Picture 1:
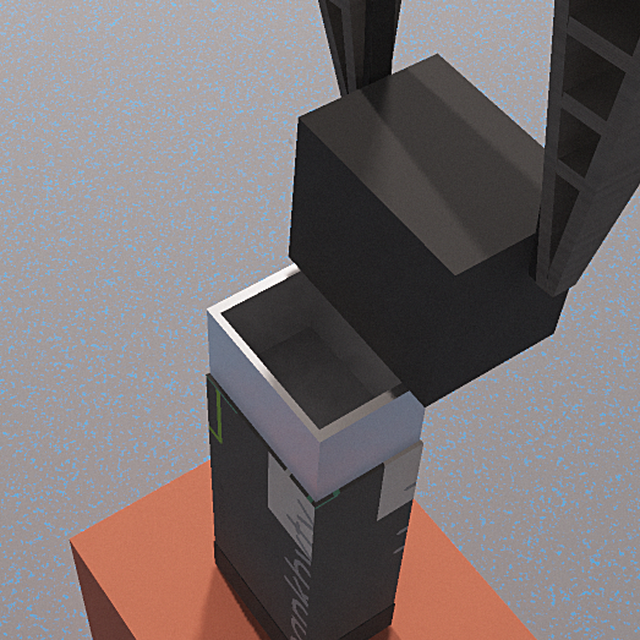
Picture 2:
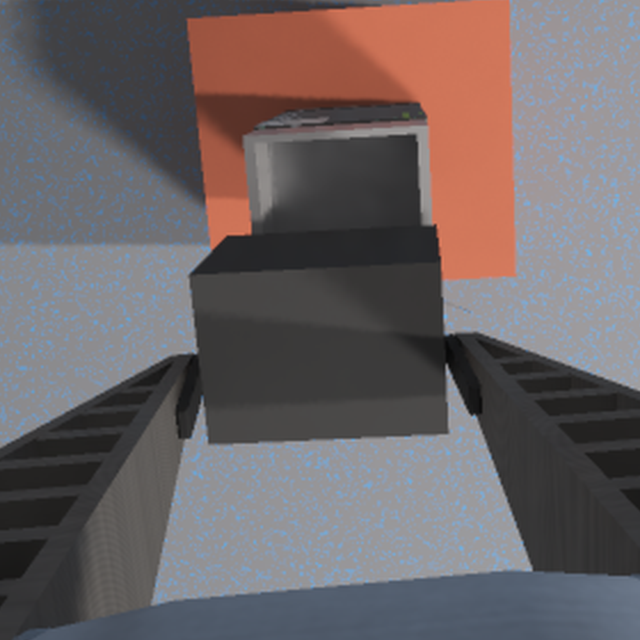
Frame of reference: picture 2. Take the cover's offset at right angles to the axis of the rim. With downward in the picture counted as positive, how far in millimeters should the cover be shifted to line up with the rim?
-20.1 mm
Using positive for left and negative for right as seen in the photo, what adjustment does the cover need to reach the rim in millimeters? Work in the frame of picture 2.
-0.7 mm
